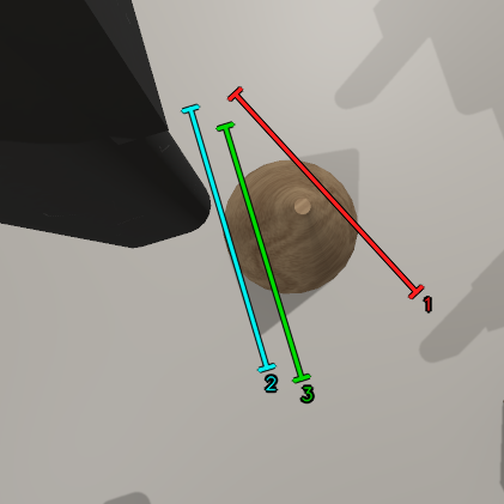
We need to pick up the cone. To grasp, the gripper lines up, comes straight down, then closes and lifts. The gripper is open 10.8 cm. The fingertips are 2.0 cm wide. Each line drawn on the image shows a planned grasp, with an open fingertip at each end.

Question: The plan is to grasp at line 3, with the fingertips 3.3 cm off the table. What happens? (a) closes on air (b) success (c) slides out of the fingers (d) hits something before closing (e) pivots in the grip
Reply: c
